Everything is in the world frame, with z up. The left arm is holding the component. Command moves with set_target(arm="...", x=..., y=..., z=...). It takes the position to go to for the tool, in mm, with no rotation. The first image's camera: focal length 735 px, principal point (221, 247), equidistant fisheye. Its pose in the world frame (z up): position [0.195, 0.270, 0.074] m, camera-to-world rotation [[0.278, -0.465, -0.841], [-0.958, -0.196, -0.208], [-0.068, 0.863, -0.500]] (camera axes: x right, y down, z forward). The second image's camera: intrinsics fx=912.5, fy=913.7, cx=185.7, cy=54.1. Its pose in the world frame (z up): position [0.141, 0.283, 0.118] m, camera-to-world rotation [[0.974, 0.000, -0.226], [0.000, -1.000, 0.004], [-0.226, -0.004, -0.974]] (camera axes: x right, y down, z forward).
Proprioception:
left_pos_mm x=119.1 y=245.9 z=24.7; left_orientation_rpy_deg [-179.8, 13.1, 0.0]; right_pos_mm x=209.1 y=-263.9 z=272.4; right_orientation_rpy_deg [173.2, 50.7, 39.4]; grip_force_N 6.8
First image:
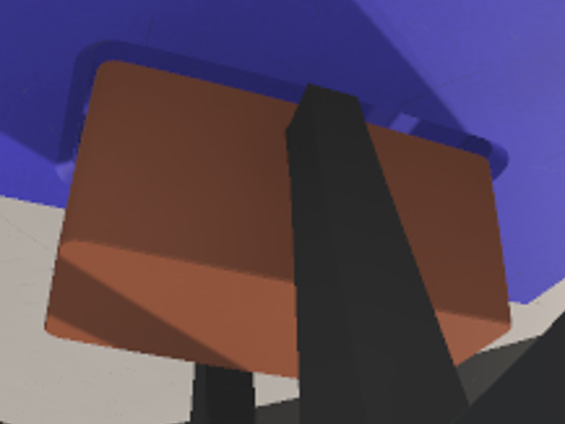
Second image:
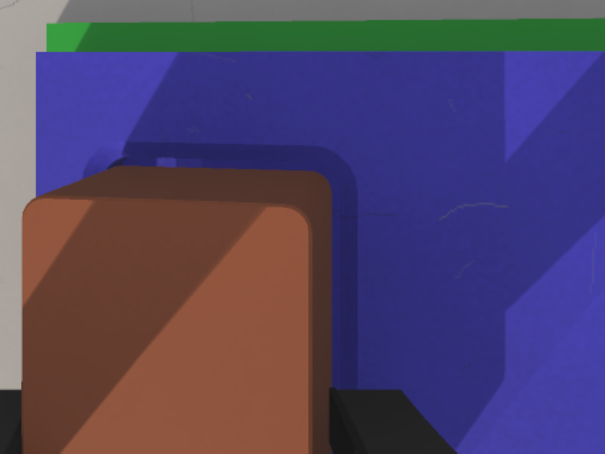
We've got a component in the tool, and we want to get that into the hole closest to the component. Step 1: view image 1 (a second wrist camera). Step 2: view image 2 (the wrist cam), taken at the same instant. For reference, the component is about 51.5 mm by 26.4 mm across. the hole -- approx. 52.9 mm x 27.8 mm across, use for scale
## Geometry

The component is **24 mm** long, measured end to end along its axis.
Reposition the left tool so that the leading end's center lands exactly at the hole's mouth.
set_target(arm="left", x=119.2, y=245.9, z=24.5)

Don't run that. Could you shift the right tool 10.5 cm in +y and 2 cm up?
set_target(arm="right", x=209.1, y=-158.9, z=292.4)
